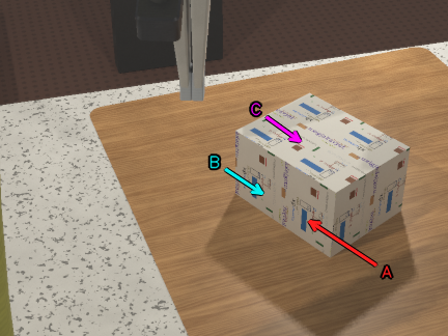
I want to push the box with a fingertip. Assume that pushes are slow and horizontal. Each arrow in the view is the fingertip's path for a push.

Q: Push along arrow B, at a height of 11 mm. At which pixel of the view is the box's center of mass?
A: (319, 171)

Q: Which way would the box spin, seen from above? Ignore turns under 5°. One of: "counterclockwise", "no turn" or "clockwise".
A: counterclockwise
